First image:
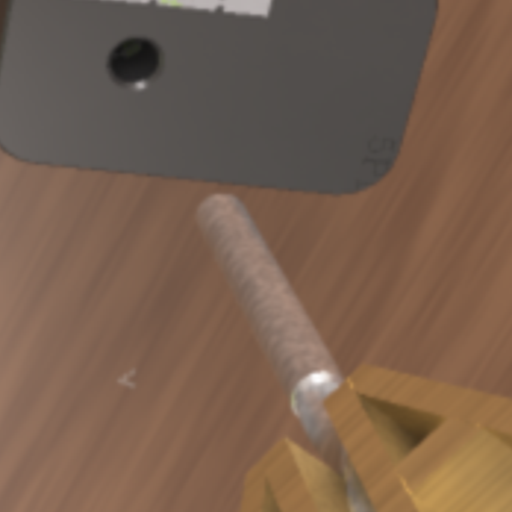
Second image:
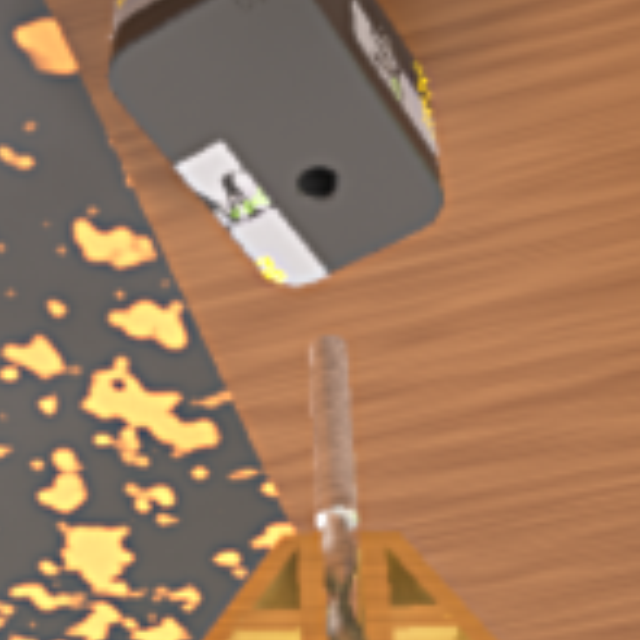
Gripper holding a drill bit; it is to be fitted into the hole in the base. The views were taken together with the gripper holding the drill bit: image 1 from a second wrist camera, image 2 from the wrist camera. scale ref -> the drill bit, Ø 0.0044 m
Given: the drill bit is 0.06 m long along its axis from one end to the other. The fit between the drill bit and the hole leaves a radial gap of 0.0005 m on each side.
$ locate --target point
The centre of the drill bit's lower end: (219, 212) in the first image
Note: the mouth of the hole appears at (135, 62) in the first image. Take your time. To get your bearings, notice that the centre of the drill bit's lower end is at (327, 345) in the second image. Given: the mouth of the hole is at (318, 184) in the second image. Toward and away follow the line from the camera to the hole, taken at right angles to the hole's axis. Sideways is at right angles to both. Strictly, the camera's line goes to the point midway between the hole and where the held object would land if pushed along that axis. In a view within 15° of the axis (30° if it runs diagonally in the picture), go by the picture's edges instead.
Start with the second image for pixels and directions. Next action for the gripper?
It's lined up and straight, so guide it straight in.
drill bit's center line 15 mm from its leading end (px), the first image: (271, 308)
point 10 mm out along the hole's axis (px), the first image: (158, 104)
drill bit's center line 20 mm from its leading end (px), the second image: (334, 473)
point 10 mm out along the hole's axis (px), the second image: (321, 233)
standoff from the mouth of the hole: 31.1 mm
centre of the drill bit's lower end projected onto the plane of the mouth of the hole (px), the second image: (318, 182)
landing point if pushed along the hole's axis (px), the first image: (138, 64)
